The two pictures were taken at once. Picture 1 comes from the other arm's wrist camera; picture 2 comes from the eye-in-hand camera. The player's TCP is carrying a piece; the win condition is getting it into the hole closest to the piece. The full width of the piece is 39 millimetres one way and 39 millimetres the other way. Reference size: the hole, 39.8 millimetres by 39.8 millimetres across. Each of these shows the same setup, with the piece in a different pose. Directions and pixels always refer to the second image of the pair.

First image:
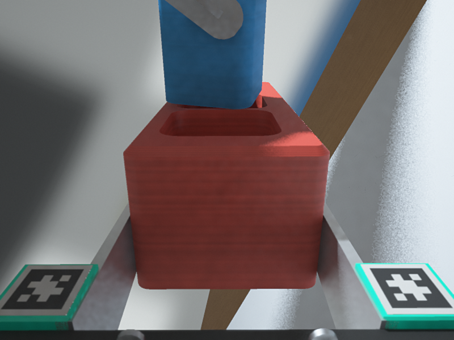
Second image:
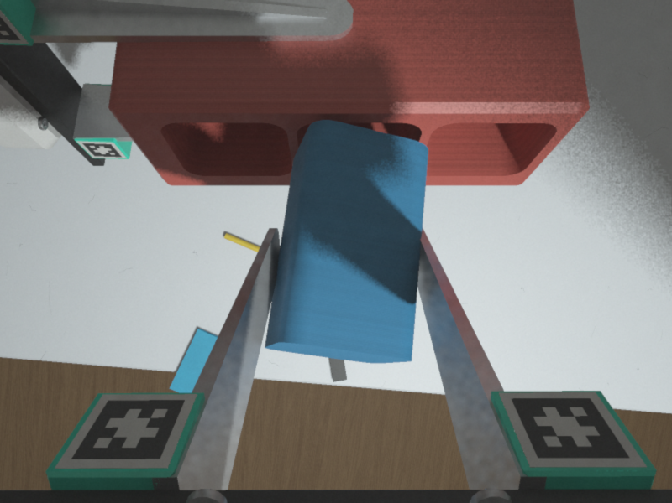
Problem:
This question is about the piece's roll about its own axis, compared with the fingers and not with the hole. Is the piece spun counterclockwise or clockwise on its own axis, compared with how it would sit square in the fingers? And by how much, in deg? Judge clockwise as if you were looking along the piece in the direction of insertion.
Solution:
Clockwise, 16°
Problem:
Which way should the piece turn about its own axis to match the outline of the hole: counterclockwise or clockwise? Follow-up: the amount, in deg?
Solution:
Counterclockwise, 15°
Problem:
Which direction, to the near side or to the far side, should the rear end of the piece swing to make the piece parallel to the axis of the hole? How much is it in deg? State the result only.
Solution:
0°
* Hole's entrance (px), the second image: (357, 152)
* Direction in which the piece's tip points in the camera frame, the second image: [0.12, -0.96, 0.26]
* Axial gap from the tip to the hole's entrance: 3 mm

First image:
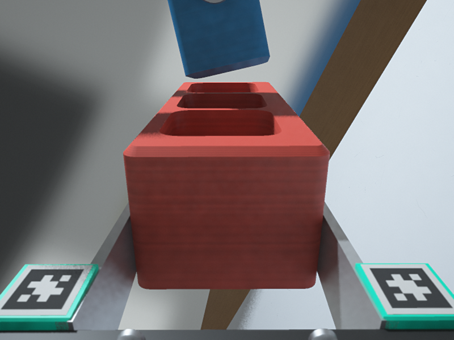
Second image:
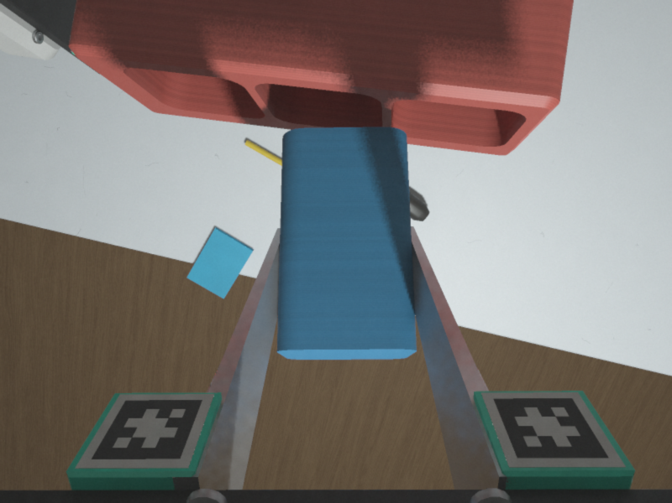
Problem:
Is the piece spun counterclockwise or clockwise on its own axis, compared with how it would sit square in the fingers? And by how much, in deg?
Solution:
0°
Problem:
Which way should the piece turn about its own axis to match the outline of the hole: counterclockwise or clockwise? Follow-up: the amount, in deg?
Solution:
Counterclockwise, 4°
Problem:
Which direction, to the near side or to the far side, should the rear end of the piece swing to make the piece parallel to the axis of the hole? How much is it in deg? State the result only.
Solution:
Far side, 14°
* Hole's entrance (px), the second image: (322, 110)
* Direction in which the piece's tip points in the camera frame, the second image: [0.00, -0.96, 0.27]
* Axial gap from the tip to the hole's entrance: 14 mm

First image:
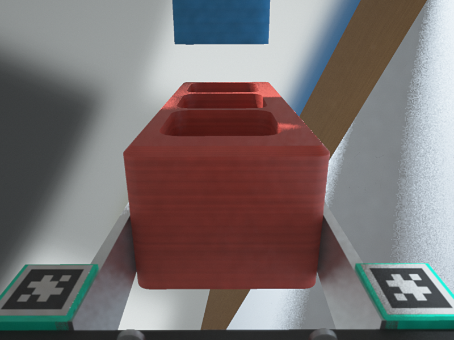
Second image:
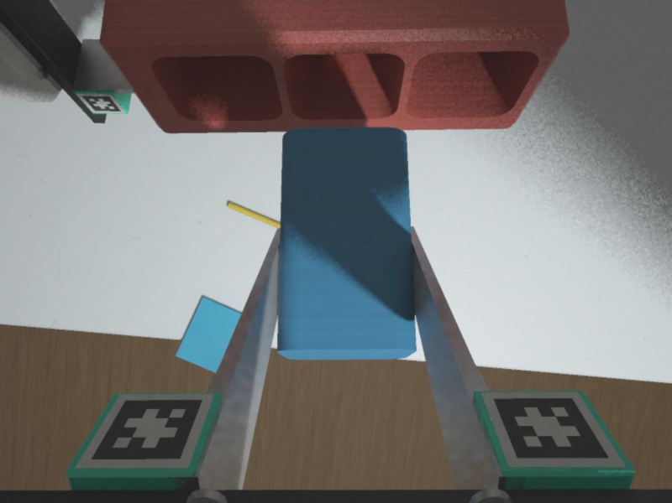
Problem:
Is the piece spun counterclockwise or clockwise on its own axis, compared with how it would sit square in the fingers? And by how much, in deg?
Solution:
0°
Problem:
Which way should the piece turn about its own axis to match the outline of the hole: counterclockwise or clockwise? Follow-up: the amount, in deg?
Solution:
0°
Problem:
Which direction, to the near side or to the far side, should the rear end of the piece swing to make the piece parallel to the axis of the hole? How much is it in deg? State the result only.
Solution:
0°
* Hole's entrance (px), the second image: (344, 90)
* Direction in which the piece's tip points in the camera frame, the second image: [0.00, -0.96, 0.27]
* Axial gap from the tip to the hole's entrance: 25 mm

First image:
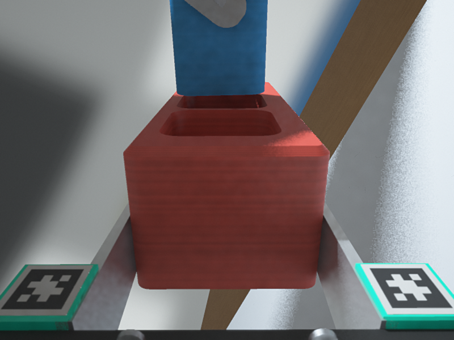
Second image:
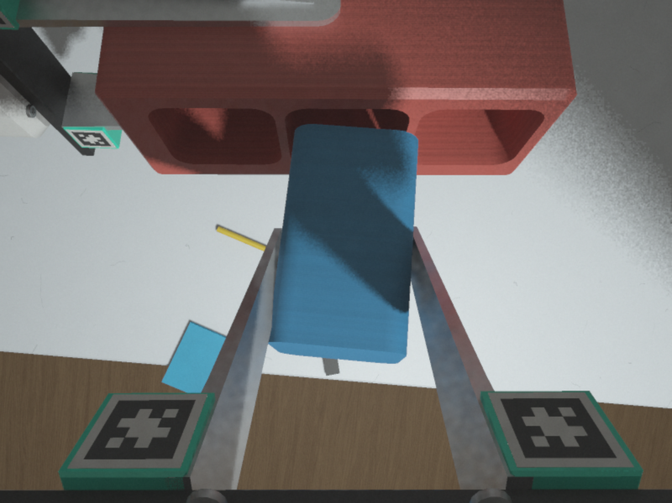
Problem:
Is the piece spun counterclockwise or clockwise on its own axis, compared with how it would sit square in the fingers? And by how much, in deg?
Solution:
0°
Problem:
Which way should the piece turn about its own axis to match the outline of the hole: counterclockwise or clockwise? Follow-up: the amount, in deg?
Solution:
Clockwise, 2°
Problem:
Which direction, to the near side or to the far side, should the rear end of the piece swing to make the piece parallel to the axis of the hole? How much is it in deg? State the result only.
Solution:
Far side, 1°
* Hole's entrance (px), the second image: (345, 139)
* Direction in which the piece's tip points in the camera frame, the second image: [0.09, -0.96, 0.28]
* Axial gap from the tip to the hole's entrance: 7 mm
